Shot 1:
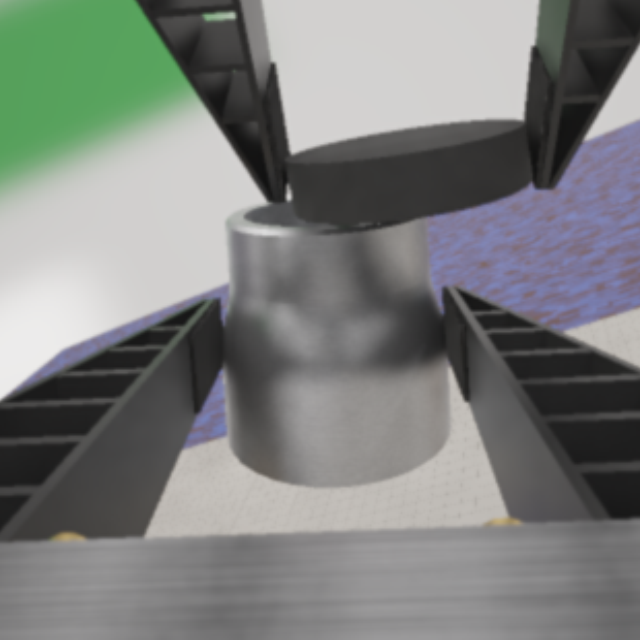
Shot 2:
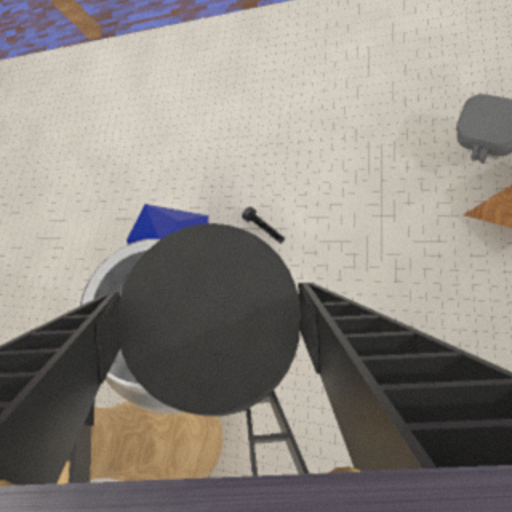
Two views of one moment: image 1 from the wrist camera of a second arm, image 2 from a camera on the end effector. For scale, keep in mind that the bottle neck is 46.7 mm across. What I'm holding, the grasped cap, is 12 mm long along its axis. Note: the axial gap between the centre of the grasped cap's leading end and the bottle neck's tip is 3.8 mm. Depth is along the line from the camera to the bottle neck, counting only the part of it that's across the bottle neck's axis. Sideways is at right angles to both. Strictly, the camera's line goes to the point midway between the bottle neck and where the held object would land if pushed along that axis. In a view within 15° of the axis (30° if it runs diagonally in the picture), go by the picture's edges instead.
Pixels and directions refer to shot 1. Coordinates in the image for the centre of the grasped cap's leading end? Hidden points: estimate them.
(410, 193)

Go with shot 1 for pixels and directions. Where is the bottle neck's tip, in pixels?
(325, 209)

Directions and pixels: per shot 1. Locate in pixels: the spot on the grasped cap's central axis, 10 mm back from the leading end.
(403, 149)

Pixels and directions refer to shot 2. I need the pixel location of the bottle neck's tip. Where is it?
(151, 307)

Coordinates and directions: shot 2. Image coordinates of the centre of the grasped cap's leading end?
(212, 319)

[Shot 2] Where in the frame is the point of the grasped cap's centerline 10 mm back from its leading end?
(207, 312)

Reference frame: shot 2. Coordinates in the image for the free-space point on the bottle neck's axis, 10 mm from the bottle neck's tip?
(145, 298)

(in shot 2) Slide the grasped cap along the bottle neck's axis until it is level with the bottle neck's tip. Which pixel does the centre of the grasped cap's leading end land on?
(213, 322)

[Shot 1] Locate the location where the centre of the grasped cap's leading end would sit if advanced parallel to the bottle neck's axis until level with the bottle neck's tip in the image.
(411, 210)

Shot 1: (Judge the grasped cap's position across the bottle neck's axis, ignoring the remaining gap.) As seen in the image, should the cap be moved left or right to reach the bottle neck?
Left

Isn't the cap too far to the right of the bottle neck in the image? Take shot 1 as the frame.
Yes

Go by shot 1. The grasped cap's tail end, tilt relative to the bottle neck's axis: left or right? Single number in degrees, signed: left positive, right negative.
6

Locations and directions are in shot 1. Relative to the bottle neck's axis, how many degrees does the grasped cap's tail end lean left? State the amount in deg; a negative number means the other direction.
6

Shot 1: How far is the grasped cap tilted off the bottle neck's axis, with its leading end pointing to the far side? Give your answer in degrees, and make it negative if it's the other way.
1

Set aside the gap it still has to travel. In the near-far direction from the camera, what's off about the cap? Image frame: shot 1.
It's too near the camera.

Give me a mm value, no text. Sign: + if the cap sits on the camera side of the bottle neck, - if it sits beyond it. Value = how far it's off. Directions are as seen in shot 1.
6.3
